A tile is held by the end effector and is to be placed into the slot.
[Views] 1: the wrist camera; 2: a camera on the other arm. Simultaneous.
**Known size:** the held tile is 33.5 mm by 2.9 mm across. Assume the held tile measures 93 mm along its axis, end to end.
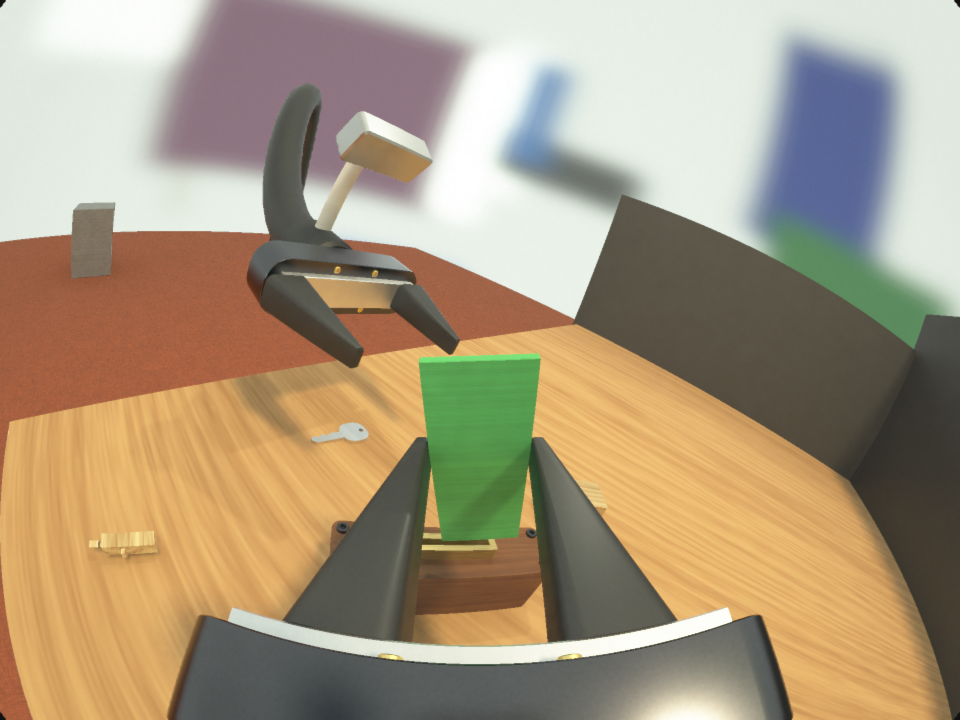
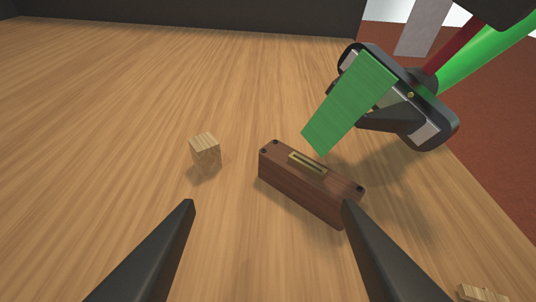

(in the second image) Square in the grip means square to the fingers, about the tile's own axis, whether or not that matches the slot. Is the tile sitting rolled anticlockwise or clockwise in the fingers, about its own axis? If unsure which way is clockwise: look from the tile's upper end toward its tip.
Anticlockwise

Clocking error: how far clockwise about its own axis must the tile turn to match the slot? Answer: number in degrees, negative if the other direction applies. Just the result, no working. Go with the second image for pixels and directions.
-10

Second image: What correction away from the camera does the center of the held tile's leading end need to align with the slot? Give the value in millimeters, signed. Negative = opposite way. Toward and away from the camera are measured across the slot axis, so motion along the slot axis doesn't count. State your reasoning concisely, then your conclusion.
The second image: tip at (311, 144), slot at (307, 162)
The first image: tip at (479, 537), slot at (456, 542)
Let g be the gap along the axis, d the offset away from the second image's camera, and s the offset to the right in the second image
s ≈ -0.6 mm
In the second image it looks 18.3 mm out along the axis: 0.73 g + 0.69 d = 18.3
In the first image it looks 6.2 mm out along the axis: 0.66 g - 0.44 d - 0.6 s = 6.2
Solving: g = 15.6 mm, d = 10.1 mm
So: -10.1

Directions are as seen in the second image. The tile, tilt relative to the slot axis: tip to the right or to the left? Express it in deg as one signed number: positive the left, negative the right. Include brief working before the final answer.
Tip at (311, 144)
50 mm back along its center line: (341, 108)
If it were straight, that would be at (322, 99)
The difference has a component of 21.2 px to the right
At about 1.22 px/mm, that's 21.2 / 1.22 = 17.4 mm
Its upper end leans asin(17.4 / 50) = 20° that way, so its tip points to the left
So: 20

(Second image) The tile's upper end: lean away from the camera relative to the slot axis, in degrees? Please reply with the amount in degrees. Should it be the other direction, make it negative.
-3
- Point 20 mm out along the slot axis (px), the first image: (468, 515)
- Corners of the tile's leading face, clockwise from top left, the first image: (442, 535), (517, 532), (517, 537), (442, 541)
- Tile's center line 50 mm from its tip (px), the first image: (479, 464)
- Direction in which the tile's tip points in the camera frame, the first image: [0.00, 0.85, 0.53]
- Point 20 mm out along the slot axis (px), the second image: (311, 147)
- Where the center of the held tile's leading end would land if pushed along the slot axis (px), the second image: (308, 156)
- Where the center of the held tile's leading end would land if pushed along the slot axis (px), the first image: (469, 556)

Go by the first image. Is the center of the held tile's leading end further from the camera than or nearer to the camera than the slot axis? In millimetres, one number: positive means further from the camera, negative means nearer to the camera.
-5.3

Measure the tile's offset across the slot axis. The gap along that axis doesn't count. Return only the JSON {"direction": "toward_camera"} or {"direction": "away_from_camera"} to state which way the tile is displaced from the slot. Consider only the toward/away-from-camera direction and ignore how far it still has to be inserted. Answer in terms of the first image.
{"direction": "toward_camera"}
